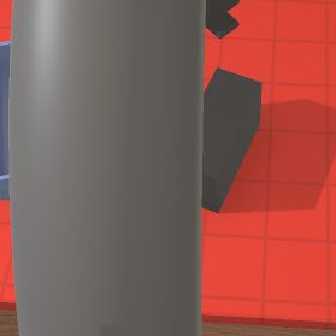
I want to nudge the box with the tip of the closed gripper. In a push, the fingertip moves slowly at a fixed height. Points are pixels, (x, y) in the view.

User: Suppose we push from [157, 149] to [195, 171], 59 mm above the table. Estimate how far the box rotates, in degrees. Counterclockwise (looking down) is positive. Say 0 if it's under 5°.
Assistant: 29

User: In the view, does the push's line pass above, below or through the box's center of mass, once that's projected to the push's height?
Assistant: Below it

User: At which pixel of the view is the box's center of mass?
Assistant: [217, 140]

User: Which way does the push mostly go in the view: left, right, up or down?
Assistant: right
